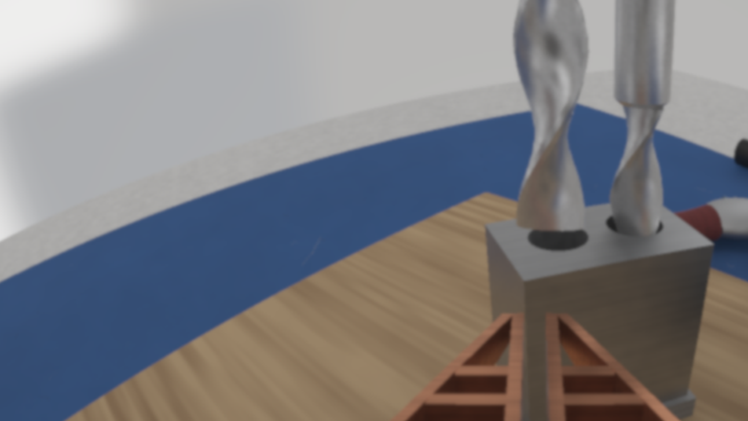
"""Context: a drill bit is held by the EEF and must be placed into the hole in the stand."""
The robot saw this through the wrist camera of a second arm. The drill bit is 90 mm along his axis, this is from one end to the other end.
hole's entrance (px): (558, 236)
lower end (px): (550, 225)
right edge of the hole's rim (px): (588, 236)
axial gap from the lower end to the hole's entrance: 12.7 mm
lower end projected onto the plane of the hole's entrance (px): (551, 290)
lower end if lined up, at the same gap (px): (557, 180)
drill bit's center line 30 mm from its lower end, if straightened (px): (548, 43)
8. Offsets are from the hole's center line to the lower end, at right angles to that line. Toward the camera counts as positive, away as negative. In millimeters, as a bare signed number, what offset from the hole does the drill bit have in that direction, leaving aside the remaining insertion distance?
21.3
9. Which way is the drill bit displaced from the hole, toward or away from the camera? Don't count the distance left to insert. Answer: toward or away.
toward
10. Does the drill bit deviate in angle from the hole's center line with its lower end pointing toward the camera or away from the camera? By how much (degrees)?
toward, 8°
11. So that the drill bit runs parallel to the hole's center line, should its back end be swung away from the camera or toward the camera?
toward
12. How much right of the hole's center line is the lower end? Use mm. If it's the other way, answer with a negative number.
-1.3
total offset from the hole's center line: 21.3 mm
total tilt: 8°
